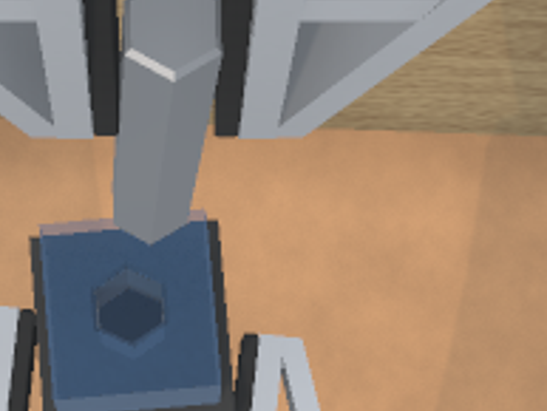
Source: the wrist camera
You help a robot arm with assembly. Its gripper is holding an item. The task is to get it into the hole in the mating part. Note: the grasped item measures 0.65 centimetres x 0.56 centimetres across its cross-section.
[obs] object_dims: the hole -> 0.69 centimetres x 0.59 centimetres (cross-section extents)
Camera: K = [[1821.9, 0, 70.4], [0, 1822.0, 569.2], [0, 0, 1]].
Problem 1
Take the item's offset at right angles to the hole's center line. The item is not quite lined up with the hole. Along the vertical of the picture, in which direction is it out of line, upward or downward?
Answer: Upward
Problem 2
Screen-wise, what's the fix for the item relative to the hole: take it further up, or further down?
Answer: Take it further down on the screen.
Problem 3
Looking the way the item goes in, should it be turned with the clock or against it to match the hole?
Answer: Against it
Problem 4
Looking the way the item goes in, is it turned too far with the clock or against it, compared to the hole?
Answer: With it
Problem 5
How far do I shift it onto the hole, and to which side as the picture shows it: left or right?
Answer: 2.1 mm to the left
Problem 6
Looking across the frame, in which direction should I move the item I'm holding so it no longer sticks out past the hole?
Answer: To the left.
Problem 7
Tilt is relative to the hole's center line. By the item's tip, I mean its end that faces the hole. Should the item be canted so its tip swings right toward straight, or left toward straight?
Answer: Right
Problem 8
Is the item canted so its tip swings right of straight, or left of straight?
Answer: Left
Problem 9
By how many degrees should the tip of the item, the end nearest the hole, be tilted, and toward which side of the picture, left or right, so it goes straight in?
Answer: 2.9° to the right
